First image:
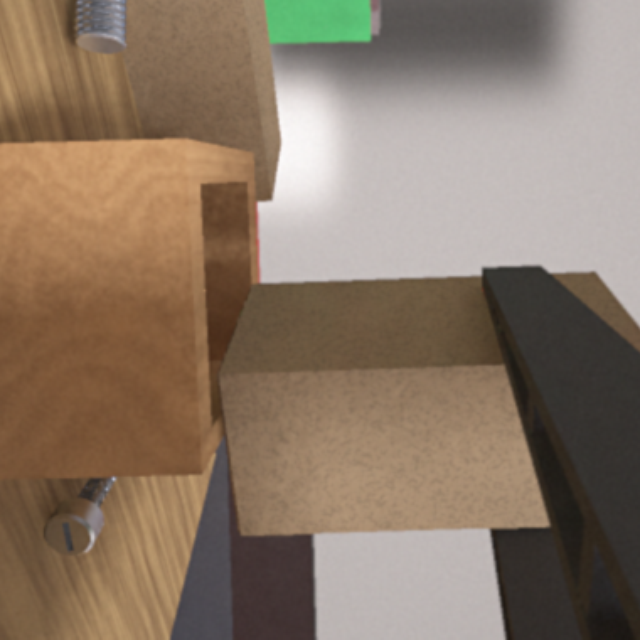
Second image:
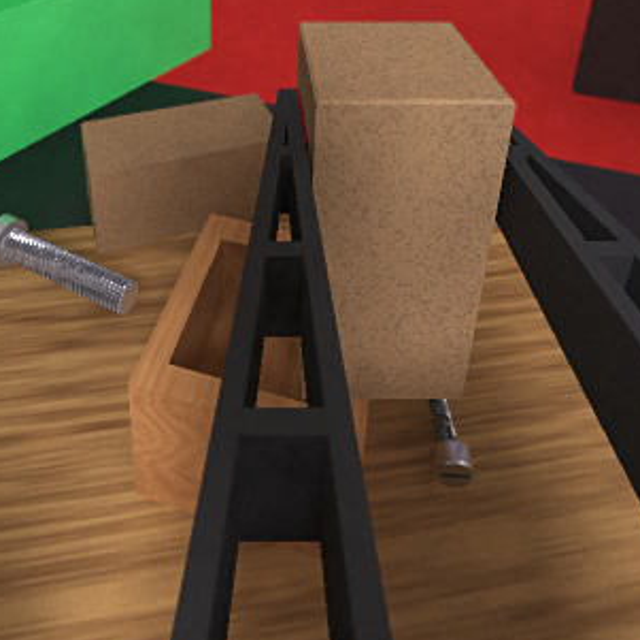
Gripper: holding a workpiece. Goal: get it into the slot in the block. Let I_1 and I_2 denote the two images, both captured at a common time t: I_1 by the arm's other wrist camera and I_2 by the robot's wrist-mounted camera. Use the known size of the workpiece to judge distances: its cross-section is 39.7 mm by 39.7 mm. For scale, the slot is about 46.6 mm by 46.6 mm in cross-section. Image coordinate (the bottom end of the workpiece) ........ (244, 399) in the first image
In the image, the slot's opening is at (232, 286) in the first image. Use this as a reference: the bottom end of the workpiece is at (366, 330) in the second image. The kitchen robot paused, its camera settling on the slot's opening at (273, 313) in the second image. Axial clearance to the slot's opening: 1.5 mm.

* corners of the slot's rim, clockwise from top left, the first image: (200, 183), (247, 181), (254, 359), (211, 428)
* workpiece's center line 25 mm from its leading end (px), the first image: (353, 396)
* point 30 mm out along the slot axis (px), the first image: (366, 283)
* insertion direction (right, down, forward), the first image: [-1.00, 0.03, 0.01]
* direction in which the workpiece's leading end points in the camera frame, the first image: [-1.00, 0.04, 0.01]
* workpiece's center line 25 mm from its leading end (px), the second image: (373, 260)
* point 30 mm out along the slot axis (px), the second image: (277, 230)
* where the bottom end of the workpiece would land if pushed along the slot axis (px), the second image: (365, 334)
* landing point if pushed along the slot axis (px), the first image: (237, 400)
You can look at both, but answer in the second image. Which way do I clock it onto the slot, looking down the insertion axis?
Clockwise
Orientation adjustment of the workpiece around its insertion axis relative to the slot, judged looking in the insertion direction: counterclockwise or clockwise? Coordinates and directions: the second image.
clockwise
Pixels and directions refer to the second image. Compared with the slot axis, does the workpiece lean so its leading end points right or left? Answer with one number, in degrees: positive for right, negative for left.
1
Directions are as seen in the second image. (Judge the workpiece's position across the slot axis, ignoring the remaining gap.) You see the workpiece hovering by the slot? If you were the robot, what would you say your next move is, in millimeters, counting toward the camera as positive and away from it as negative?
-1.8 mm
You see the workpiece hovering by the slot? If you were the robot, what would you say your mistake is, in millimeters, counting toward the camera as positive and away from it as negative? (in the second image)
+1.8 mm
